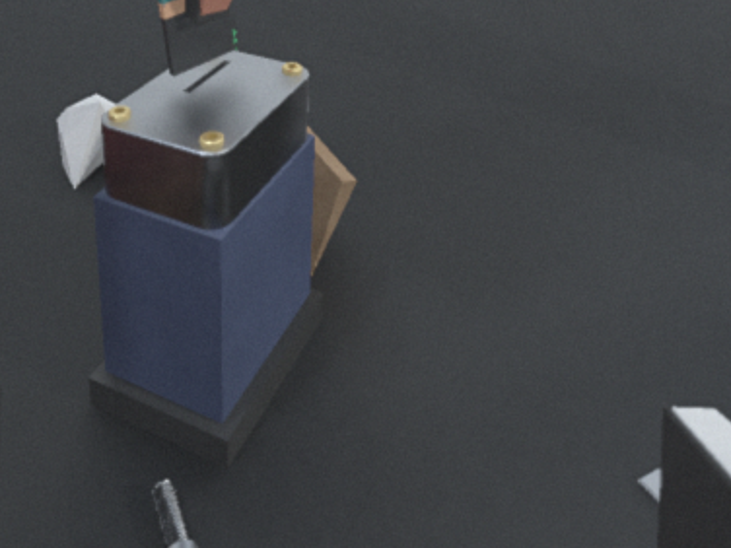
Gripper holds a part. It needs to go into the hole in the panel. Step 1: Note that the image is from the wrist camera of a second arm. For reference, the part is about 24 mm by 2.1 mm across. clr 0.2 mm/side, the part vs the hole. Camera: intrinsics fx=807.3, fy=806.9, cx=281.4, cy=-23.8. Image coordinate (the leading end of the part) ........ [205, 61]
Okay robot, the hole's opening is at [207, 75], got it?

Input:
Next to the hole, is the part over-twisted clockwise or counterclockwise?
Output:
clockwise

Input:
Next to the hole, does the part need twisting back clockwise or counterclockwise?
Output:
counterclockwise

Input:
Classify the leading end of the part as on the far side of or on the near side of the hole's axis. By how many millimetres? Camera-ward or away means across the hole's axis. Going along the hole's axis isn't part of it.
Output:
1.7 mm to the near side

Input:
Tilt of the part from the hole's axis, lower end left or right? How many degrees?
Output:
6° right

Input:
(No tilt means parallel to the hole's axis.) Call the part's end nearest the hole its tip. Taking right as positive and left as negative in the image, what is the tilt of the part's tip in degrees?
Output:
6°
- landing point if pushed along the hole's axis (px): [205, 78]
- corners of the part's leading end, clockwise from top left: [169, 75], [234, 47], [238, 48], [173, 77]

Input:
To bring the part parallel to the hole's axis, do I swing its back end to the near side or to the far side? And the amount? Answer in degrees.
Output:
0°
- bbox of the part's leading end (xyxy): [169, 47, 238, 77]
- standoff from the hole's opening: 5.5 mm
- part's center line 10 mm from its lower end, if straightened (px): [204, 31]
